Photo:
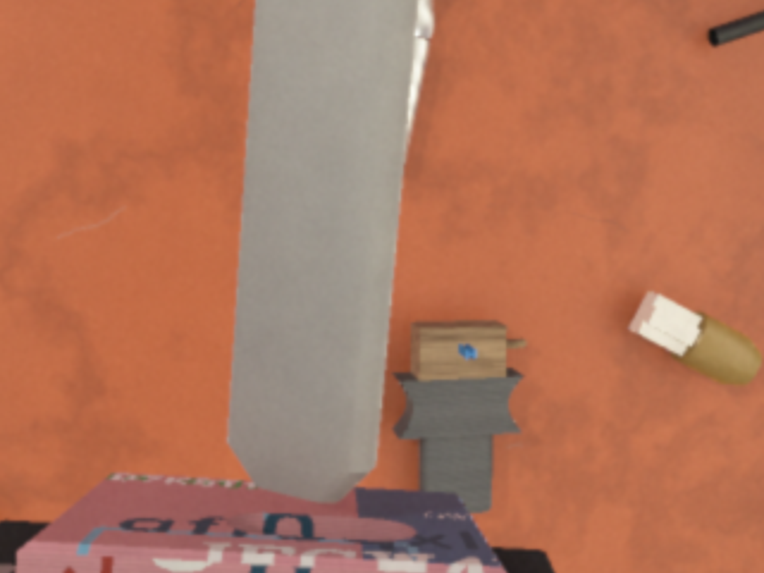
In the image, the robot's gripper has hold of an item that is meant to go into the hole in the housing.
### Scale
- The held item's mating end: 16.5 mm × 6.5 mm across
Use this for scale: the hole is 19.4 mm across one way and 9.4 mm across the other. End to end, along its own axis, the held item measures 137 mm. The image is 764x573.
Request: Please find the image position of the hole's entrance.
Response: (322, 526)
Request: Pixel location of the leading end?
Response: (297, 490)
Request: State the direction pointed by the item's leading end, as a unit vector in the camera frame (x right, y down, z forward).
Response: [-0.09, 0.98, 0.18]
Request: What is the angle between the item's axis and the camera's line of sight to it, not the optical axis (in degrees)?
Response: 71 deg
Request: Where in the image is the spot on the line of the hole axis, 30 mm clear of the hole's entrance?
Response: (343, 232)
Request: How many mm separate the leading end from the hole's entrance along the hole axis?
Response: 3.3 mm
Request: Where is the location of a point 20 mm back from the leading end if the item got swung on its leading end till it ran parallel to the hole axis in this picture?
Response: (311, 296)
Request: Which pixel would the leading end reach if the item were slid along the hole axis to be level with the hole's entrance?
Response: (295, 521)
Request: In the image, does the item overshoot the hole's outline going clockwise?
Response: Yes.
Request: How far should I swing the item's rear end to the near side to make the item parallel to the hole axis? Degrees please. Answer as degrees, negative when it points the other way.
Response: -7
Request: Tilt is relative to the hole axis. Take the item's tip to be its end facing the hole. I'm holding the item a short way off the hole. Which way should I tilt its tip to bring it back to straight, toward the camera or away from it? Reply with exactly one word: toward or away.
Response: toward
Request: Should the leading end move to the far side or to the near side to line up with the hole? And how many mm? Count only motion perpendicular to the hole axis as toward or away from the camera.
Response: near side, 1.3 mm
